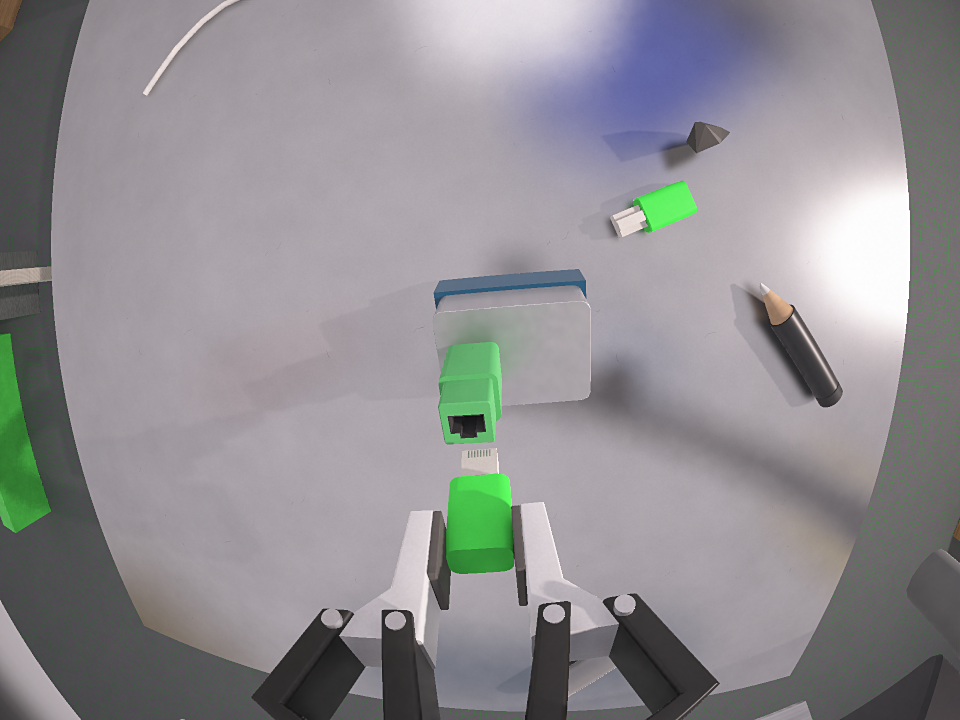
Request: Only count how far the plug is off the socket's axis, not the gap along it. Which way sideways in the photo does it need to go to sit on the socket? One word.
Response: left
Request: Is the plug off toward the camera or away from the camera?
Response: away from the camera
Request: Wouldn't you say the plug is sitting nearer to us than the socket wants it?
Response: No
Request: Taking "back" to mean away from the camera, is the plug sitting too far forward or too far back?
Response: too far back
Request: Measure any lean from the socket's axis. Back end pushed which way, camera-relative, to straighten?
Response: Toward the camera.
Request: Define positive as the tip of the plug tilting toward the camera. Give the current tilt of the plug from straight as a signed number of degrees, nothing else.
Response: 2
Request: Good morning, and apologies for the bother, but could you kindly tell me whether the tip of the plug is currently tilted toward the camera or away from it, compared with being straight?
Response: Toward
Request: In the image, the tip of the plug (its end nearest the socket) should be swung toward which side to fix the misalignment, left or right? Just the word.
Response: right
